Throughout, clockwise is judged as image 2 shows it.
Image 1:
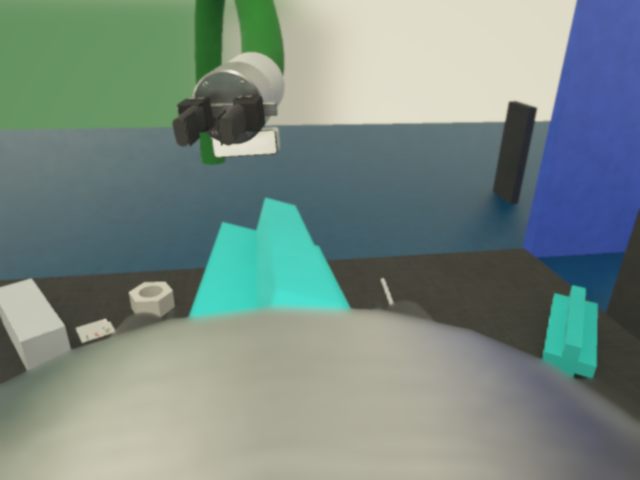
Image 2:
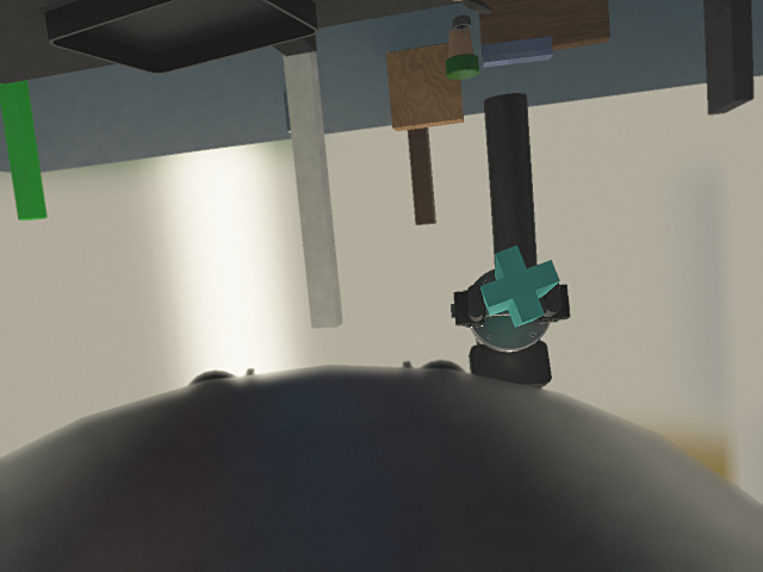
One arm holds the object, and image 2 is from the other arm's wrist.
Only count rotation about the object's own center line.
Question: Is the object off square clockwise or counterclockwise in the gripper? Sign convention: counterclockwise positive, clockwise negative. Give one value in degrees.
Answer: 16.6
